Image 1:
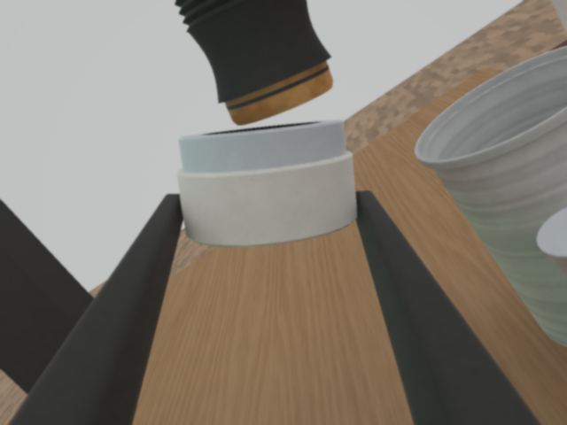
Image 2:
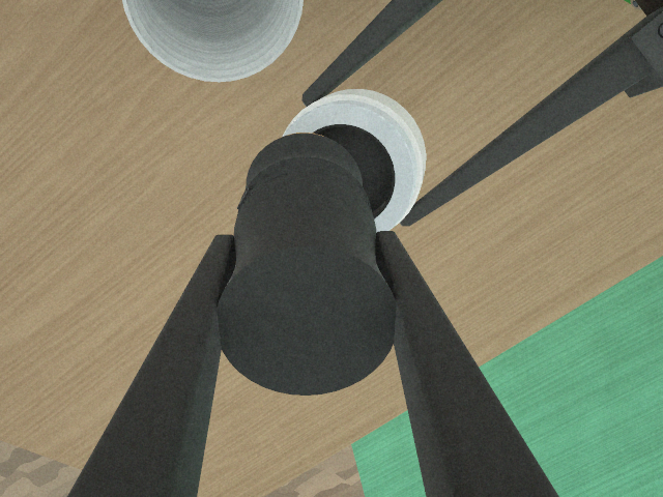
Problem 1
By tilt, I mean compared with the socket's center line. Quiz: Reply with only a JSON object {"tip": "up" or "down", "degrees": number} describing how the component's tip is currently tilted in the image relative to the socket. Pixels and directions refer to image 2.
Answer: {"tip": "up", "degrees": 7}

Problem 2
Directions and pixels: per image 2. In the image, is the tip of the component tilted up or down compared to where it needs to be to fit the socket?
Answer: up

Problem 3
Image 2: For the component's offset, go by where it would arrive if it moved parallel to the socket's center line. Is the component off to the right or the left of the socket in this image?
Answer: The left

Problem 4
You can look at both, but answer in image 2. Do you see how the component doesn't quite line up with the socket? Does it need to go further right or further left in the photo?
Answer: It needs to go further right.

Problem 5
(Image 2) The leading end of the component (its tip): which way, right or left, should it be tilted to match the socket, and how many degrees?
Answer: Right, 15°
